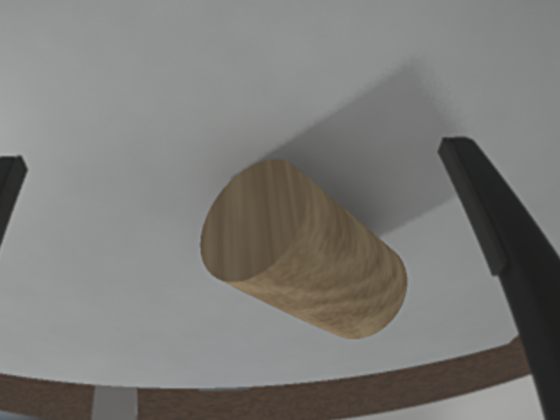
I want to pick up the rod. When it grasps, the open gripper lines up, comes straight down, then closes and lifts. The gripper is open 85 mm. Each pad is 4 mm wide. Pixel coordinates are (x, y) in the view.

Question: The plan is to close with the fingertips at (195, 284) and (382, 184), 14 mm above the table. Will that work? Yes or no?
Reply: Yes
